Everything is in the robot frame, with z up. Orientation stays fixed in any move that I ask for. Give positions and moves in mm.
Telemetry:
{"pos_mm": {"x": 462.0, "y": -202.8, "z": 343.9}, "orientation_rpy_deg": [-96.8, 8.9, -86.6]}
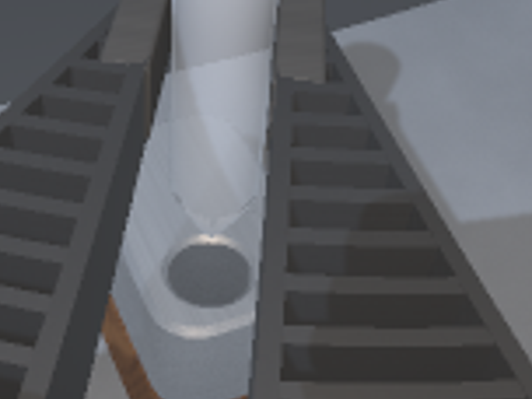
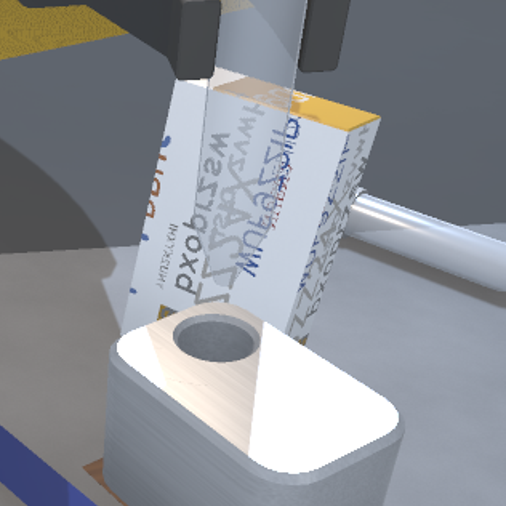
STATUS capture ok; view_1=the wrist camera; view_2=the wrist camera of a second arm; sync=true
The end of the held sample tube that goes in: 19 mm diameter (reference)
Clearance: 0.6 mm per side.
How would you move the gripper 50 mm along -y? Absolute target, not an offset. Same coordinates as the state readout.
{"x": 462.0, "y": -252.8, "z": 343.9}

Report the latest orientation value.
[-96.8, 8.9, -86.6]
